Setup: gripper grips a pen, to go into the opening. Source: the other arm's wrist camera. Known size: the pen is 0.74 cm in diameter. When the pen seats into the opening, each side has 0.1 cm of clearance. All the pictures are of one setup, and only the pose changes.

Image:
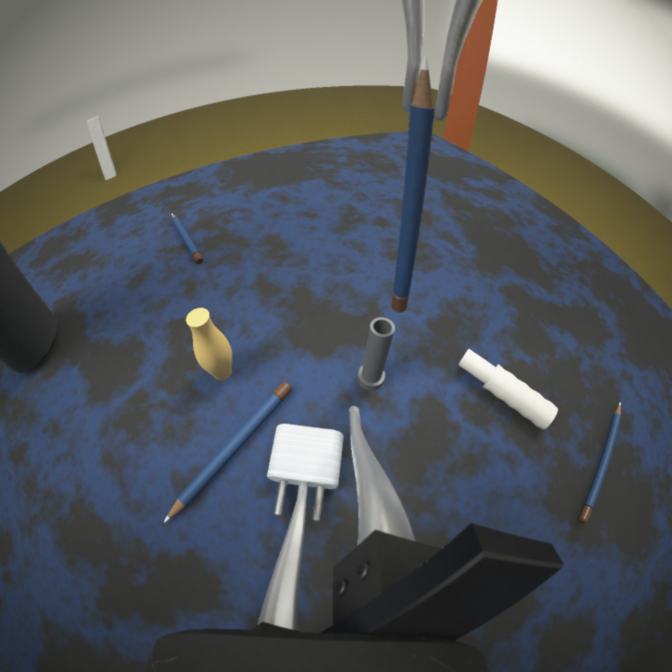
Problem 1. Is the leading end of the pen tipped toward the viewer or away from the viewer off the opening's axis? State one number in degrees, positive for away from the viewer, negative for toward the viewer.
+2
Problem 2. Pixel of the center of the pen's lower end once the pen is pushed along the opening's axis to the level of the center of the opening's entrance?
(394, 324)
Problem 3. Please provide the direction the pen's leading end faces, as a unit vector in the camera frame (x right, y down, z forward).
[0.04, 0.59, 0.80]

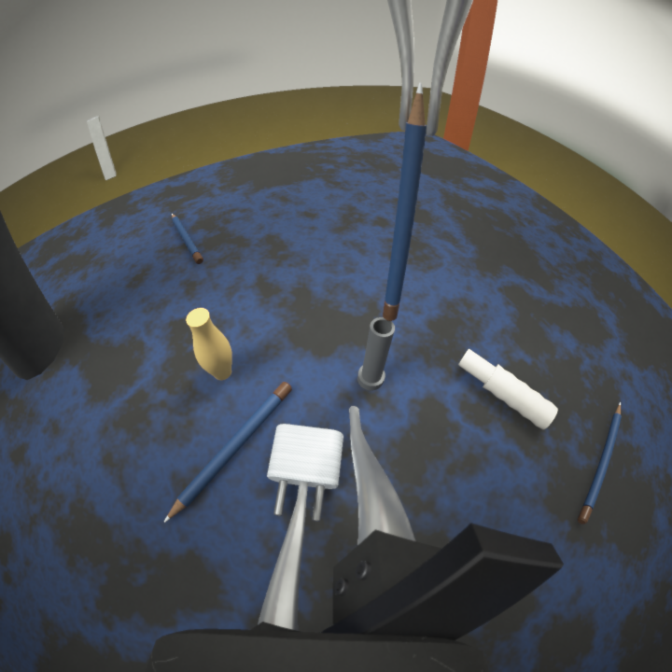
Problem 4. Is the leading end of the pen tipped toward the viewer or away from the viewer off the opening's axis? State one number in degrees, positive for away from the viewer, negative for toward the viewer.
-6
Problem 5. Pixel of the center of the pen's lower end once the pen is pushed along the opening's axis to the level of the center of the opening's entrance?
(388, 320)
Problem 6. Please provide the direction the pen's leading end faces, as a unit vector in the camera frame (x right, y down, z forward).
[-0.02, 0.70, 0.71]

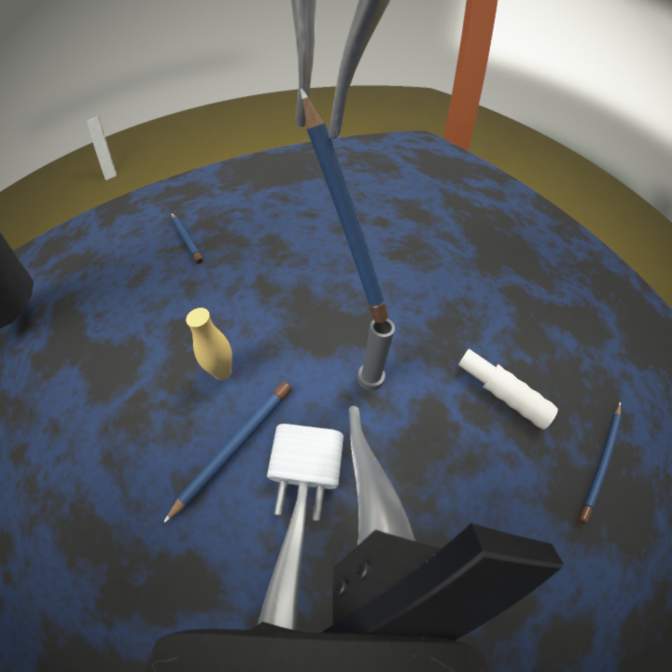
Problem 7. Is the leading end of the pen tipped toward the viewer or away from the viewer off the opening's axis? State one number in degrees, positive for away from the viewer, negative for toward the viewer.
-9
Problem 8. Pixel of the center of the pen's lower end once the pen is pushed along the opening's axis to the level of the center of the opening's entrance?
(380, 325)
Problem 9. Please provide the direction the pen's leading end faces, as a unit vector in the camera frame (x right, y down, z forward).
[0.32, 0.74, 0.59]

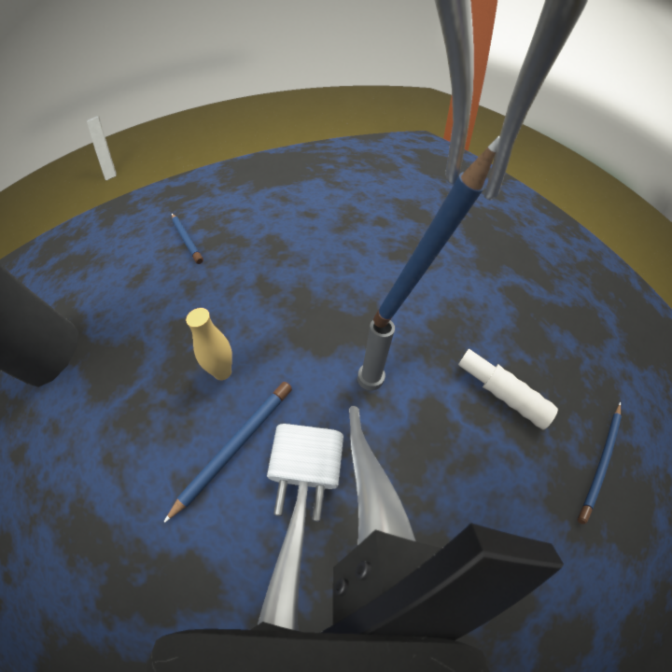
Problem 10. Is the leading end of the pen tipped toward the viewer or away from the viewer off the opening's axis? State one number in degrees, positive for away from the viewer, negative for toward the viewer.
+14
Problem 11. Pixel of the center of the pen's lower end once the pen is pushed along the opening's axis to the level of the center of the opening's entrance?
(379, 324)
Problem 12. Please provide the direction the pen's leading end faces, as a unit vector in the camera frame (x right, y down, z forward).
[-0.15, 0.36, 0.92]

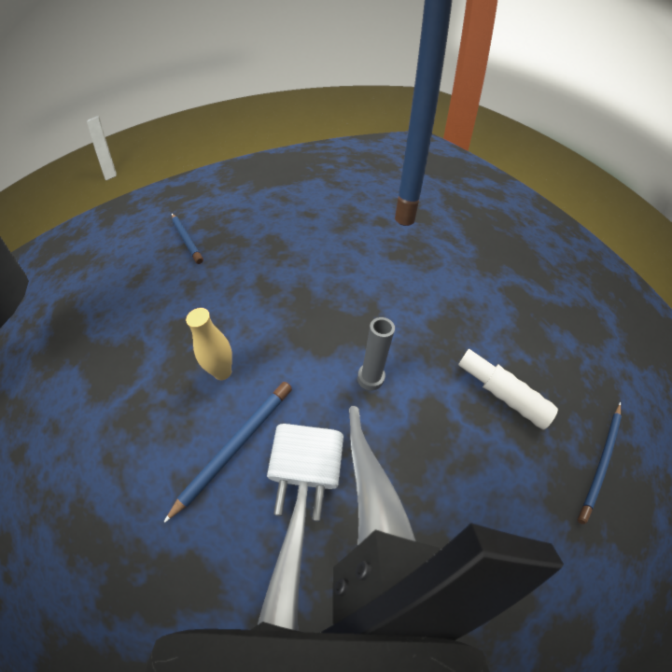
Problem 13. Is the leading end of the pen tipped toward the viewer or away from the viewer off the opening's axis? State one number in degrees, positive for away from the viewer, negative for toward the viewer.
0
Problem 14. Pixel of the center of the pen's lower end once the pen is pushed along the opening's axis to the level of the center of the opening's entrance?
(382, 326)
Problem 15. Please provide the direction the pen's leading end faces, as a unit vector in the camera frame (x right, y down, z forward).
[-0.03, 0.61, 0.79]

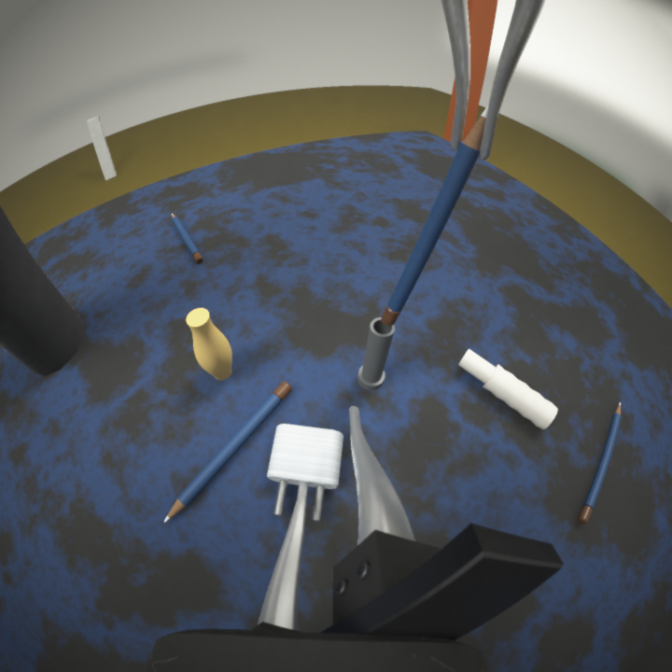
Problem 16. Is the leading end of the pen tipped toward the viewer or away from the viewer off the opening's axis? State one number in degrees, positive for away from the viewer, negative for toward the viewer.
-4
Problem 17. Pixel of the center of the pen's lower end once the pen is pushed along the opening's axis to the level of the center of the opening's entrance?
(387, 322)
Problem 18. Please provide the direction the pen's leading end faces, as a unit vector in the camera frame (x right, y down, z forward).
[-0.21, 0.61, 0.76]

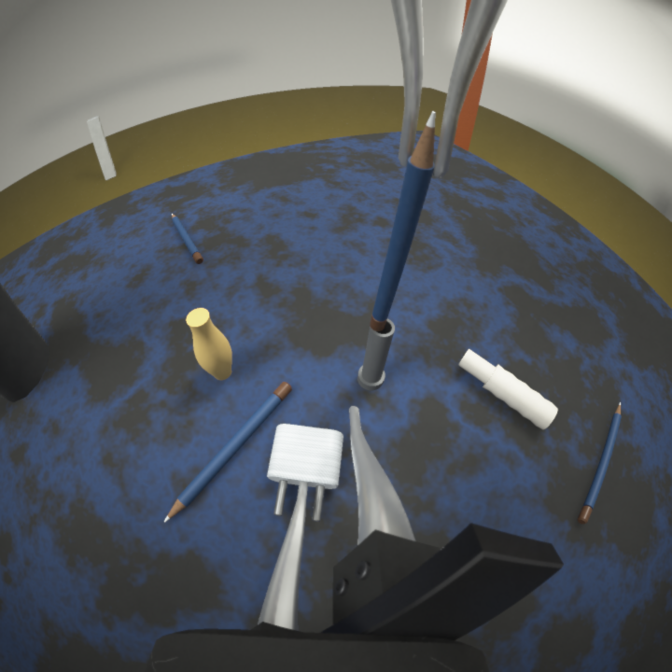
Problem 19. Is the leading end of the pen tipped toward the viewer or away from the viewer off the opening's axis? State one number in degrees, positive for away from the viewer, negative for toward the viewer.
+11
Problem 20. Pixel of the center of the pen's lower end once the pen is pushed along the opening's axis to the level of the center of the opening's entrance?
(376, 326)
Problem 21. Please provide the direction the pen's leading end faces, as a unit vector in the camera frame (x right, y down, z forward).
[-0.03, 0.45, 0.89]
